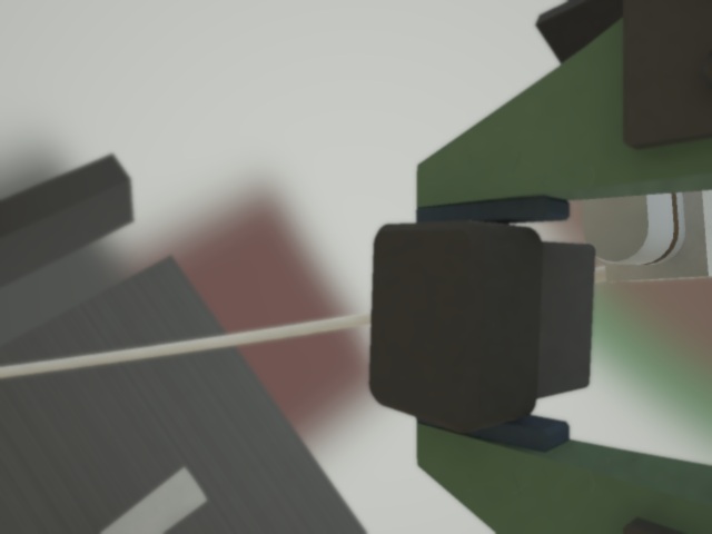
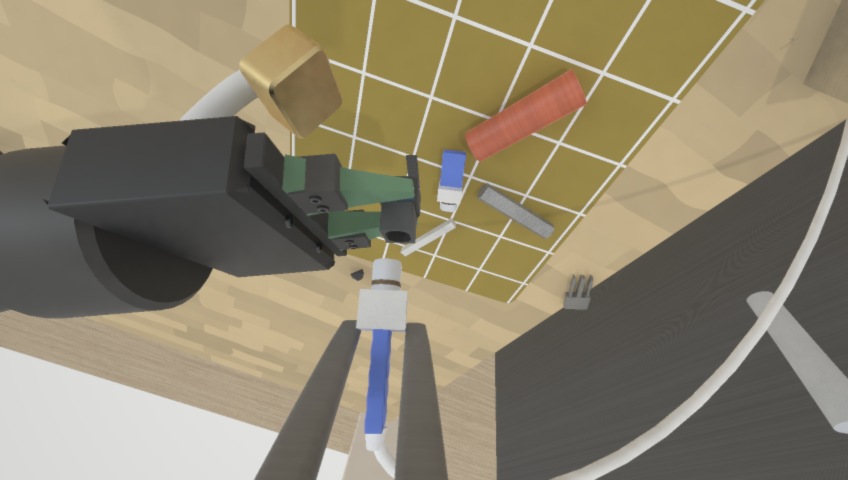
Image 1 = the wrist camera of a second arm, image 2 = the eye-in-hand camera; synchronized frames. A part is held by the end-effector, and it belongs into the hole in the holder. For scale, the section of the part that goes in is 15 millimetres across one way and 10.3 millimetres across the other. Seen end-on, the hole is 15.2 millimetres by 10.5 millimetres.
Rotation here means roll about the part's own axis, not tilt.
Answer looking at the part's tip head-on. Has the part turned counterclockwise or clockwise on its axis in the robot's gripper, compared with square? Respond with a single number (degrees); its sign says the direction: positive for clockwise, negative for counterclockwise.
0
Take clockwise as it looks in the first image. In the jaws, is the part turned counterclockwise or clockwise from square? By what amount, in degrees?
0 degrees
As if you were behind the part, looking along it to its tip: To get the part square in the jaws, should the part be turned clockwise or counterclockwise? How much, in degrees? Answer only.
0 degrees
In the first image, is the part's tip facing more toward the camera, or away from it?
toward
